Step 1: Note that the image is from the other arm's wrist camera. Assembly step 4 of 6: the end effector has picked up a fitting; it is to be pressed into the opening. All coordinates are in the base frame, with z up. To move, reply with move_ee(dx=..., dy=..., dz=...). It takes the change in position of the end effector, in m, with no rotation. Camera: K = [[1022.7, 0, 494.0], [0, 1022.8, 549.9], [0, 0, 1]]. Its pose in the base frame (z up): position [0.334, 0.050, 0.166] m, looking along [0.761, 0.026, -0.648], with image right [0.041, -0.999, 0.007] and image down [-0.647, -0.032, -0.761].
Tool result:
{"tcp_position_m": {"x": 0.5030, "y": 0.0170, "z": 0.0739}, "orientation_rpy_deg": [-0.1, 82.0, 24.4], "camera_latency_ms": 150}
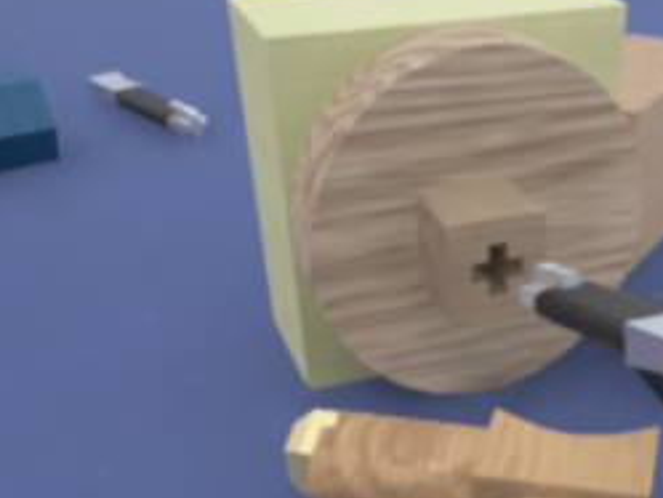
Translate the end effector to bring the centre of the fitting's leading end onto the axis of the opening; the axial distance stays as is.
move_ee(dx=-0.0025, dy=0.0055, dz=0.0003)

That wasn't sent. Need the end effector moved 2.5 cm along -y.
move_ee(dx=0.0000, dy=-0.0250, dz=0.0000)
